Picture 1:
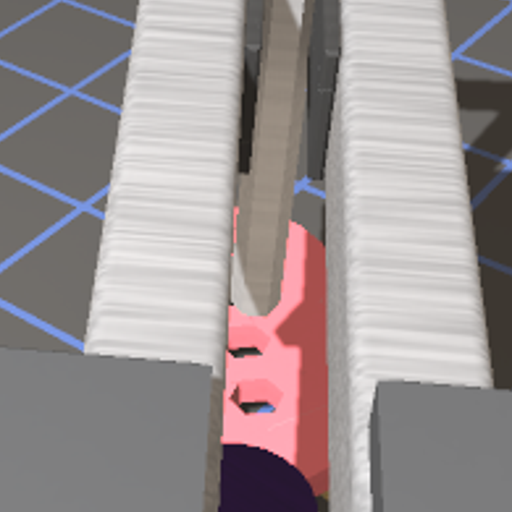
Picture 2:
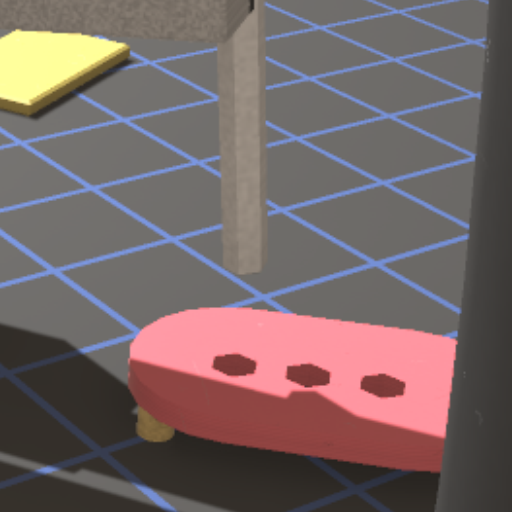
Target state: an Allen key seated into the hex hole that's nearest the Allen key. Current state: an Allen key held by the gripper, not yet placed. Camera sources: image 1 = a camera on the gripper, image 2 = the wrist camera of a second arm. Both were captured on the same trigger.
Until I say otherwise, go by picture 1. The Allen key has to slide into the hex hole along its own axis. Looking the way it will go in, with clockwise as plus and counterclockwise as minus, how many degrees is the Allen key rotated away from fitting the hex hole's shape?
+10°
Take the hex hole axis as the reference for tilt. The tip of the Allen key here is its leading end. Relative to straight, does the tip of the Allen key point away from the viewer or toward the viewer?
away
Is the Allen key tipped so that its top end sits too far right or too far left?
right
